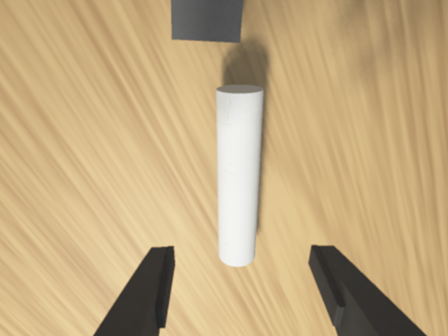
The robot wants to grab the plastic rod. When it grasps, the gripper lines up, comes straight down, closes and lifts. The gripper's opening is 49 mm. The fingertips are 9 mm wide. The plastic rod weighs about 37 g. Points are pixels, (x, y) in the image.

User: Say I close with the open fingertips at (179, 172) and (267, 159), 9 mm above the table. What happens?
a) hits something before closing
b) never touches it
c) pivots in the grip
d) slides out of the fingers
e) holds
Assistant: e
